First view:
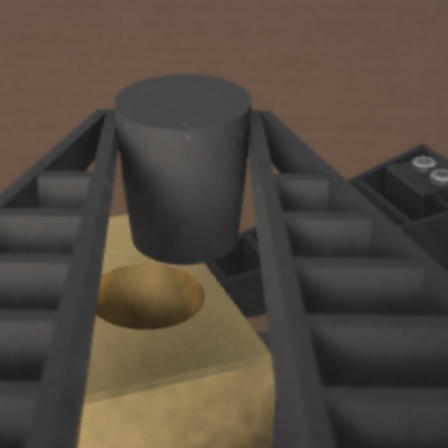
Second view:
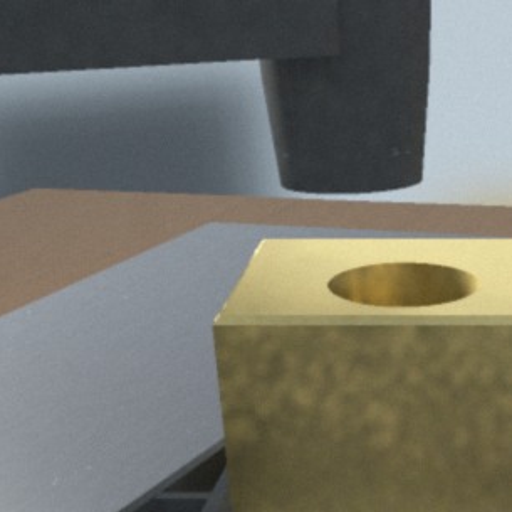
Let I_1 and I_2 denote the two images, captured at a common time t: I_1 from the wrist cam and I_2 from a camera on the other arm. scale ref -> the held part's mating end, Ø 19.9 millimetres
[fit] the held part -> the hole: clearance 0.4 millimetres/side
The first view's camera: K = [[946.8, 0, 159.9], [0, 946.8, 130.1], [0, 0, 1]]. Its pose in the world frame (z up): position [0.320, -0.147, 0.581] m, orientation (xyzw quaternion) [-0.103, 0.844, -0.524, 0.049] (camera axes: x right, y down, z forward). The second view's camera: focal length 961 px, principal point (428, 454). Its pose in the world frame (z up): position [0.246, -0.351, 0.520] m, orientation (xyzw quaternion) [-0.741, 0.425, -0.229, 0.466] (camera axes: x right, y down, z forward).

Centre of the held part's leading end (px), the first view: (184, 235)
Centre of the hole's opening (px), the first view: (146, 294)
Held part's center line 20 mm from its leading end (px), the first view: (183, 125)
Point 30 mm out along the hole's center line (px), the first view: (144, 138)
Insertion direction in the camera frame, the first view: [0.00, 0.92, 0.40]
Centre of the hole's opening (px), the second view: (403, 283)
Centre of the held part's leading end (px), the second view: (352, 181)
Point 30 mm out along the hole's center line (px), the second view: (401, 41)
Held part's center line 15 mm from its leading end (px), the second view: (344, 50)
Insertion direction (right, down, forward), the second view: [0.00, 0.89, 0.46]
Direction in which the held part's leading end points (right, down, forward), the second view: [0.02, 0.90, 0.42]
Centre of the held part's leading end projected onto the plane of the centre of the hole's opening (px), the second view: (355, 294)
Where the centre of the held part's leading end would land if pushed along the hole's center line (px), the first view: (184, 308)

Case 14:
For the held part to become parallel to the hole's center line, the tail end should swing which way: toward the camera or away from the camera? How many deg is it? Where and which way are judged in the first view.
Away, 2°

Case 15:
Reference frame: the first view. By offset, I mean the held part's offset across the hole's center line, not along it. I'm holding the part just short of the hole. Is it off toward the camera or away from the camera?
It's off toward the camera.

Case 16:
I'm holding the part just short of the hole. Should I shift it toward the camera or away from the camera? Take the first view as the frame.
I should shift it away from the camera.

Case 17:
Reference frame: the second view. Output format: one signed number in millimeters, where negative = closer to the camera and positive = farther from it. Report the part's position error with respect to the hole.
-4

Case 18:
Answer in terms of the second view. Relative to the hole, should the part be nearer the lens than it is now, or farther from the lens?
Farther
